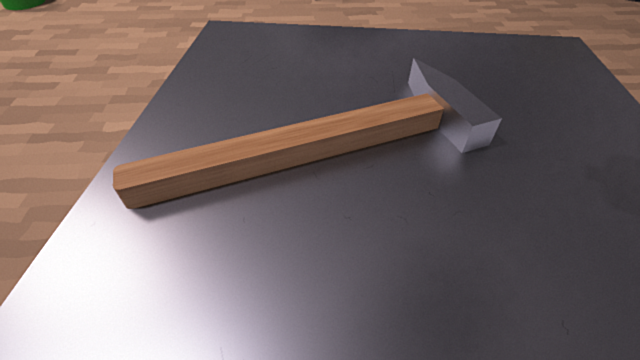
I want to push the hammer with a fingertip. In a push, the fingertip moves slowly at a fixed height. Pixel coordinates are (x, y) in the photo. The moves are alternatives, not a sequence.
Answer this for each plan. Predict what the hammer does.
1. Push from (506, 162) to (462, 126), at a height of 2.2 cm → It slides along with almost no turn.
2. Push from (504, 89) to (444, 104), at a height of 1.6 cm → It slides along with almost no turn.
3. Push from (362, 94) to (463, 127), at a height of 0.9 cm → It slides, and turns counterclockwise by about 40° (seen from above).
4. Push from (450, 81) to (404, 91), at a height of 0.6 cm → It slides, and turns counterclockwise by about 30° (seen from above).
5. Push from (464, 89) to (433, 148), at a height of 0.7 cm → It slides, and turns clockwise by about 20° (seen from above).
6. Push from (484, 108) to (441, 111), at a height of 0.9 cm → It slides along with almost no turn.
